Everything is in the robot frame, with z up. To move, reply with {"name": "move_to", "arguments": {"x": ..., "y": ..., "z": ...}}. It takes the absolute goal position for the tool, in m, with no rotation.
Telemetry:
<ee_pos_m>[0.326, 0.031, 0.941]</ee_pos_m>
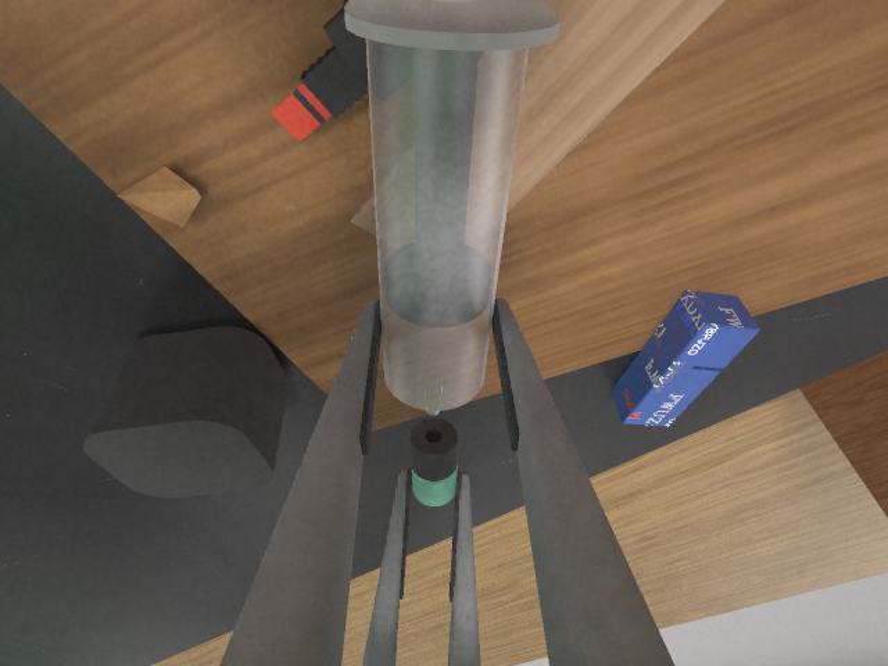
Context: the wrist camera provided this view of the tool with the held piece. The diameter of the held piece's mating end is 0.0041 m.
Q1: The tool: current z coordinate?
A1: 0.941 m
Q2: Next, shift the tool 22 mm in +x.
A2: {"name": "move_to", "arguments": {"x": 0.348, "y": 0.031, "z": 0.941}}
